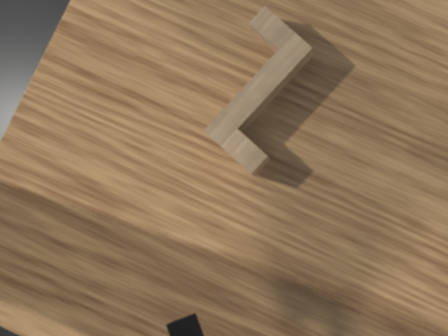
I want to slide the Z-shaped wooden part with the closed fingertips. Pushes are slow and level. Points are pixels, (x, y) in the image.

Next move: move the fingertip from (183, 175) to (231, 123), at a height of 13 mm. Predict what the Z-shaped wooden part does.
It slides along with almost no turn.
